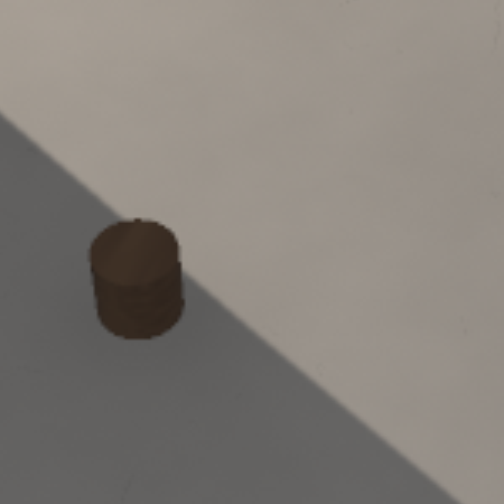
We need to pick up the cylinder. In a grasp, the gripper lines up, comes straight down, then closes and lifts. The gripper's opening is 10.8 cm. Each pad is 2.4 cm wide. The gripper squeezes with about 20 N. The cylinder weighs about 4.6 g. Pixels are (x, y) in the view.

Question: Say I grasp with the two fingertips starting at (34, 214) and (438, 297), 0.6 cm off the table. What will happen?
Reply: A finger catches its edge, and pushes it aside.
